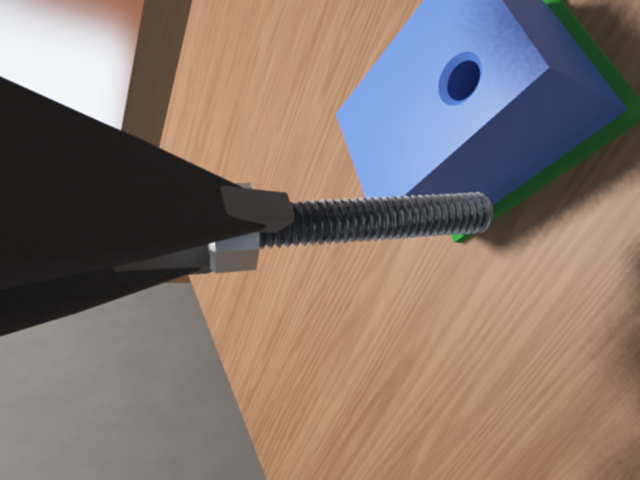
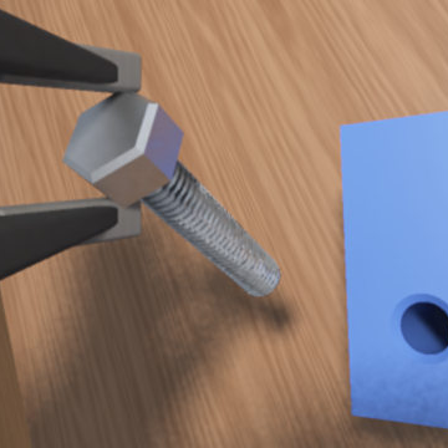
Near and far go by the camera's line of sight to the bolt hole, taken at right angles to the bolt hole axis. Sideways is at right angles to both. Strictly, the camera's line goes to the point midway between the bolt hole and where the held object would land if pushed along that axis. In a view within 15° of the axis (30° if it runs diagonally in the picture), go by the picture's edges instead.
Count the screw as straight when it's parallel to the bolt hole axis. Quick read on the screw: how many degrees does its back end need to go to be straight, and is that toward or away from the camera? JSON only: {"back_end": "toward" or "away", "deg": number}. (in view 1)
{"back_end": "toward", "deg": 15}

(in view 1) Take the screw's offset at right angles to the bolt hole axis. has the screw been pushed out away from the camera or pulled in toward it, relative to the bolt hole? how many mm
pulled in toward the camera, 28 mm

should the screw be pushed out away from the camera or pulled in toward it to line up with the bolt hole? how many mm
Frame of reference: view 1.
pushed out away from the camera, 28 mm

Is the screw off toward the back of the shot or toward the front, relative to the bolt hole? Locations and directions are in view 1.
Toward the front

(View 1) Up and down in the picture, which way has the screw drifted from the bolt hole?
Down

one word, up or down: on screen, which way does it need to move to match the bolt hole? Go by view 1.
up

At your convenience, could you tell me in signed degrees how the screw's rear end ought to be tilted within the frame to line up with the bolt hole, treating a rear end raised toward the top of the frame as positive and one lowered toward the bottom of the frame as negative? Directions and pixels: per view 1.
+14°
